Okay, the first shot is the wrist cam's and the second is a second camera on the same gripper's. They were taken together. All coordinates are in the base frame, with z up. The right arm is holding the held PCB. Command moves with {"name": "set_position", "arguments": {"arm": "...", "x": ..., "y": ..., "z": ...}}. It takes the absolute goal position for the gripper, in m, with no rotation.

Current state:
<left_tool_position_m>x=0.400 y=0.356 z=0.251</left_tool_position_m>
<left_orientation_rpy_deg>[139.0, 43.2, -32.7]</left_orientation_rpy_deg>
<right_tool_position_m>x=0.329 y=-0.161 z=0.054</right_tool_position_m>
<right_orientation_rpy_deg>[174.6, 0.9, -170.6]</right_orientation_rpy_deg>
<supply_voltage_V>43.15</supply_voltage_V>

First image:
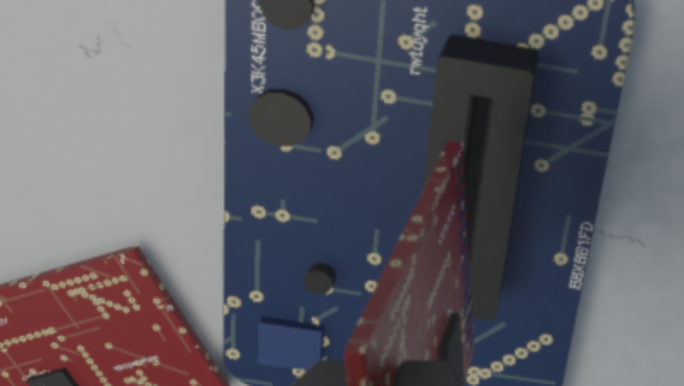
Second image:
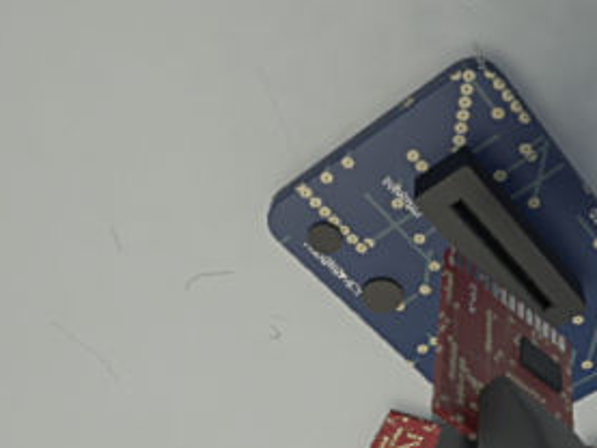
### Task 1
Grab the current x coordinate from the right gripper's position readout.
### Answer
0.329 m
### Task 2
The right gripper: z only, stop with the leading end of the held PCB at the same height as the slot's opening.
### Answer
{"name": "set_position", "arguments": {"arm": "right", "x": 0.329, "y": -0.161, "z": 0.040}}
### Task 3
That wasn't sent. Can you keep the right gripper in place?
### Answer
{"name": "set_position", "arguments": {"arm": "right", "x": 0.329, "y": -0.161, "z": 0.054}}
